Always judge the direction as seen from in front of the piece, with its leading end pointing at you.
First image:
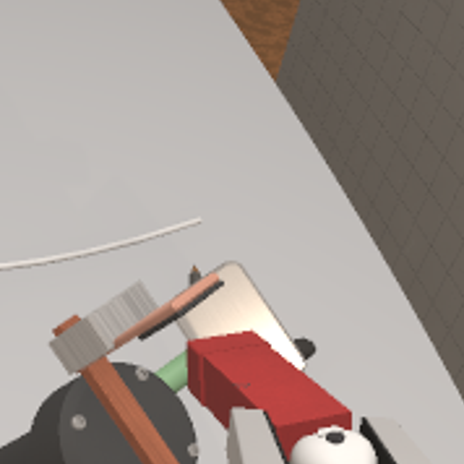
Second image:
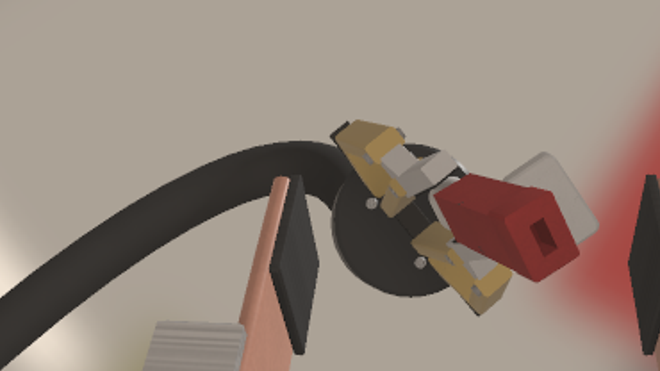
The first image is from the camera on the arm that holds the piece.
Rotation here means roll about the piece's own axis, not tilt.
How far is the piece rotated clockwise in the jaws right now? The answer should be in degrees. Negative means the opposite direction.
10
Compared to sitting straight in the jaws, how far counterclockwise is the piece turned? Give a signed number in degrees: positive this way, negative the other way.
-10
